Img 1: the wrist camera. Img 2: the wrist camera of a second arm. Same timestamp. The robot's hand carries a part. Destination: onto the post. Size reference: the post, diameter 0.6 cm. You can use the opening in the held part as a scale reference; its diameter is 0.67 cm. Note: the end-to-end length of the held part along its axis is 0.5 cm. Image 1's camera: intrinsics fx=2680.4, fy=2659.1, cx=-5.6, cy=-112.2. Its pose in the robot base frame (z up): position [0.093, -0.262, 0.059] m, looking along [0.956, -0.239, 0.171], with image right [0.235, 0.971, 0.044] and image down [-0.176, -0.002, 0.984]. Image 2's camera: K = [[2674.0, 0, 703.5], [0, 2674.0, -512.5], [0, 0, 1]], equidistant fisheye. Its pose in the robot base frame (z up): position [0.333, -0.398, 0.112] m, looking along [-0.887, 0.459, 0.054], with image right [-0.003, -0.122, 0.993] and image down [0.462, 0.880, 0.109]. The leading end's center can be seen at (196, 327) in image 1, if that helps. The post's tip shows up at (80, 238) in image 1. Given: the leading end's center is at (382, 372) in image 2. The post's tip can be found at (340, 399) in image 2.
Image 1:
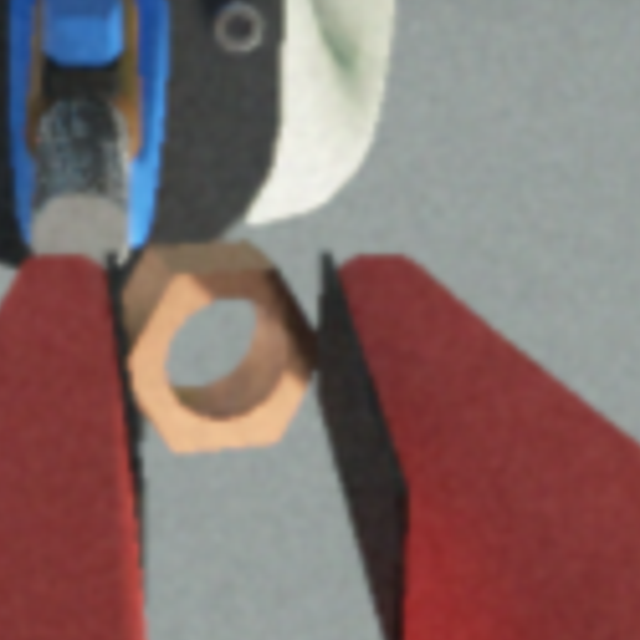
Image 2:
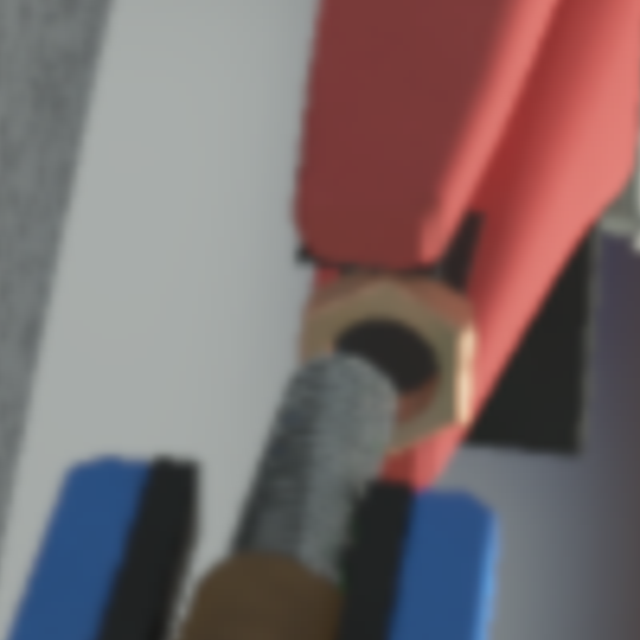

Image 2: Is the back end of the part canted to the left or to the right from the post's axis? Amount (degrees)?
left, 1°
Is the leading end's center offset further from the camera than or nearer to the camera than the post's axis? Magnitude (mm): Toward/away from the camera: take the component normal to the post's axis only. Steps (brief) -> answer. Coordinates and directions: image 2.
Image 2: leading end at (382, 372), post at (340, 399)
Image 1: leading end at (196, 327), post at (80, 238)
Let g be the gap along the axis, d the offset away from image 2's camera, and s the offset to the right in image 2
s ≈ 1.7 mm
In image 2 it looks 2.2 mm out along the axis: 0.61 g - 0.8 d + 0.01 s = 2.2
In image 1 it looks 6.3 mm across the axis (right is positive): 0.97 d + 0.24 s = 6.3
Solving: g = 11.5 mm, d = 6.1 mm
Answer: further, 6.1 mm
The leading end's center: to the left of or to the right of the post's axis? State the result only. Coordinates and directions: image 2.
right
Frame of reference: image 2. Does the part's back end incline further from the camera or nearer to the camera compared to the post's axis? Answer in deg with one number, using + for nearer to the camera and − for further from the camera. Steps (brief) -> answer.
Leading end at (382, 372)
10 mm back along its center line: (395, 317)
If it were straight, that would be at (410, 277)
The difference has a component of 38.7 px further from the camera
At about 13.57 px/mm, that's 38.7 / 13.57 = 2.9 mm
Its back end leans asin(2.9 / 10) = 17° that way, so its leading end points nearer to the camera
Answer: -17
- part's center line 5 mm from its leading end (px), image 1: (225, 359)
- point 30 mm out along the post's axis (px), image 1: (74, 482)
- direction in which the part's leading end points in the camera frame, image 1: [-0.24, -0.18, 0.96]
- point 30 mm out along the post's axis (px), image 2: (431, 118)
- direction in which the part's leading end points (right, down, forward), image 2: [0.03, 0.01, -1.00]
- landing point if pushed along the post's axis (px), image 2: (344, 494)
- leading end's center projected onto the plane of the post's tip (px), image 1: (189, 244)
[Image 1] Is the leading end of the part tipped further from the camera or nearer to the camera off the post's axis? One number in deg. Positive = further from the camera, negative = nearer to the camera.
4
